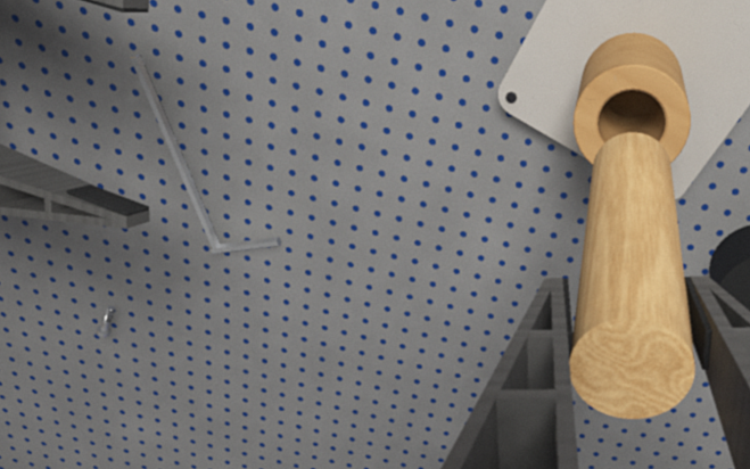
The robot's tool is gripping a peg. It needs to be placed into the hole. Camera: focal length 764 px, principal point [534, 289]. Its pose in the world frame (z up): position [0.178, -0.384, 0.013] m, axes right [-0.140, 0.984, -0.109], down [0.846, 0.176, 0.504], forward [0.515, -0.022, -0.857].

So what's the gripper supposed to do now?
It's lined up and straight, so slide it straight in.
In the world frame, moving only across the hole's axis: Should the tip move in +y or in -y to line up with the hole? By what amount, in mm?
0.0 mm
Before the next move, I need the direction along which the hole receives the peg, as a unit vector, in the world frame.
[0.00, 0.00, -1.00]
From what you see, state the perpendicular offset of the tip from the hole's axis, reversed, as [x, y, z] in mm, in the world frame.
[0.0, 0.0, 0.0]
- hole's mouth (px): [631, 124]
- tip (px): [631, 170]
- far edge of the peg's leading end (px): [631, 205]
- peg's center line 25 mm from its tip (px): [631, 211]
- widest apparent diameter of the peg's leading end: 78 px
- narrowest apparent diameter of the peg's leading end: 73 px
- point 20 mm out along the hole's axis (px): [631, 147]
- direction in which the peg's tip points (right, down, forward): [0.11, -0.51, 0.86]
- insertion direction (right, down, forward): [0.11, -0.50, 0.86]
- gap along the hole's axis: 36.6 mm
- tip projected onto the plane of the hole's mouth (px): [631, 124]
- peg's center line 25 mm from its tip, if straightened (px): [631, 210]
